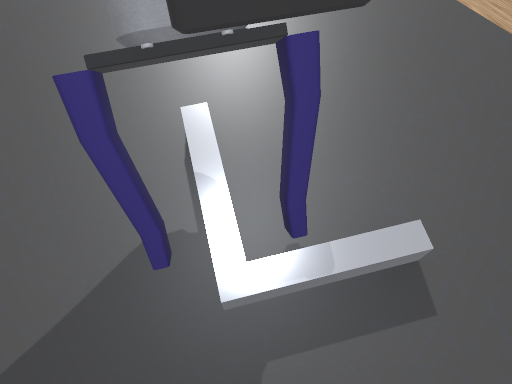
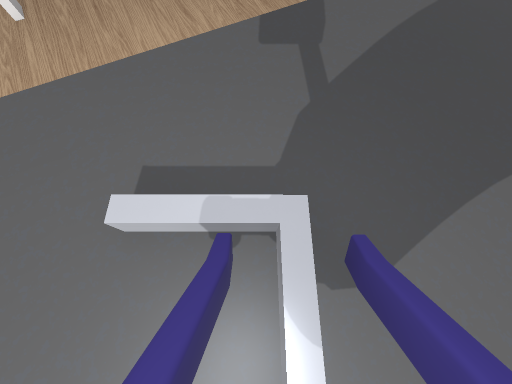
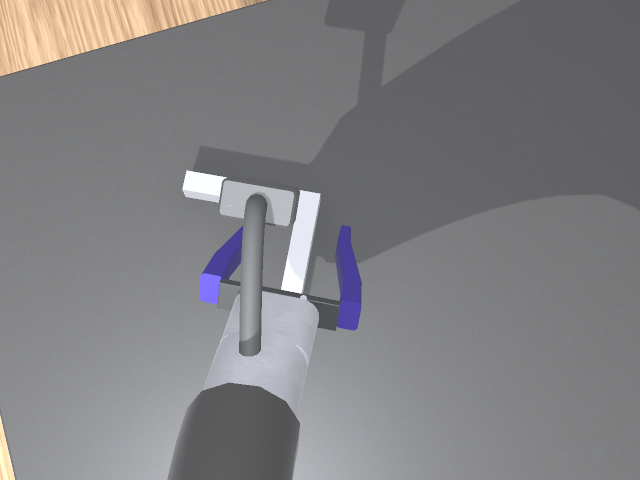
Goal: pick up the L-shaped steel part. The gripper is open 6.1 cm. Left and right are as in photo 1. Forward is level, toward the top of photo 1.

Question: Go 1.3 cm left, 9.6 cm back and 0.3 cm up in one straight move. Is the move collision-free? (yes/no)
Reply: no
